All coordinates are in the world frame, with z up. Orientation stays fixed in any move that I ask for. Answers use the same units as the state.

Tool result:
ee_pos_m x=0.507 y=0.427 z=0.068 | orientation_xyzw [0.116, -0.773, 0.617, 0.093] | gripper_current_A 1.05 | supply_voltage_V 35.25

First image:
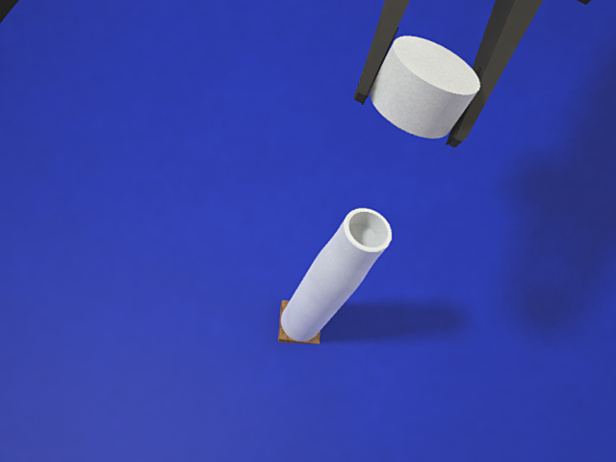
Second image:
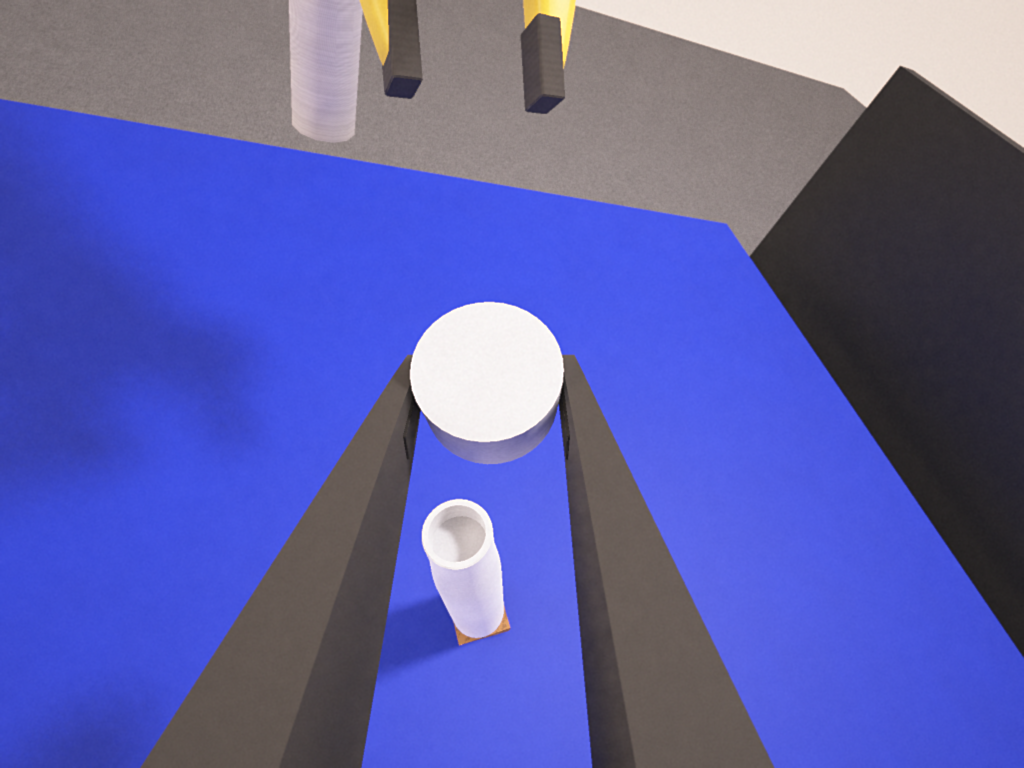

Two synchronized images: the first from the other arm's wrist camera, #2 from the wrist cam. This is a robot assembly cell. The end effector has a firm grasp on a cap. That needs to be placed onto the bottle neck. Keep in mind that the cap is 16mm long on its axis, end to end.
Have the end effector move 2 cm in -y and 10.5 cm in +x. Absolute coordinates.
x=0.612 y=0.407 z=0.068
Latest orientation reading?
[0.116, -0.773, 0.617, 0.093]
